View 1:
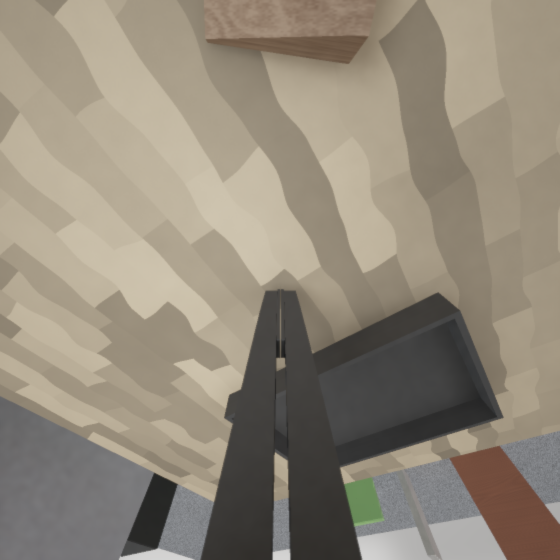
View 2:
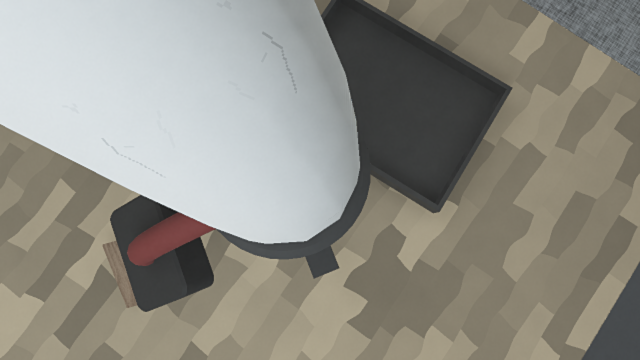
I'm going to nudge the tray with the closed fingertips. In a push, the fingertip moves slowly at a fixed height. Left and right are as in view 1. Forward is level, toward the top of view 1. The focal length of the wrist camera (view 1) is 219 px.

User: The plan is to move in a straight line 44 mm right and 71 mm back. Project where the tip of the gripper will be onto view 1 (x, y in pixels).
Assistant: [338, 375]

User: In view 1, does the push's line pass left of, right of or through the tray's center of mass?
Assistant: Through it

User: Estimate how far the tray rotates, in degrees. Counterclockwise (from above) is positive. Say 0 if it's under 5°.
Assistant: 0
